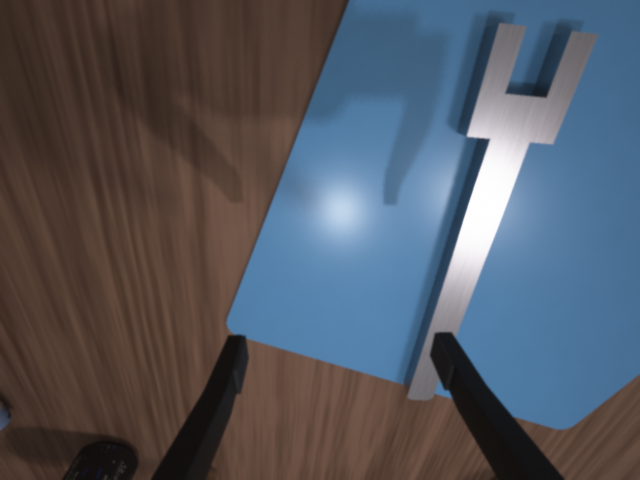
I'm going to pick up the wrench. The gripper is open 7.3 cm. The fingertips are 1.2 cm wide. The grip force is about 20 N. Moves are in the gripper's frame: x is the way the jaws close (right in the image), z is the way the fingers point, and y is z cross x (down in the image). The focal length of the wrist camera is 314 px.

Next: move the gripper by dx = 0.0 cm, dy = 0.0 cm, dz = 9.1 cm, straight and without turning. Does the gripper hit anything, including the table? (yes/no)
yes

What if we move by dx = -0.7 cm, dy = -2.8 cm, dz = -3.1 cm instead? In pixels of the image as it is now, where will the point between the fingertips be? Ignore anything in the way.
(326, 355)

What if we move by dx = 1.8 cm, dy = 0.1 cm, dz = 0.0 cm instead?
(384, 345)
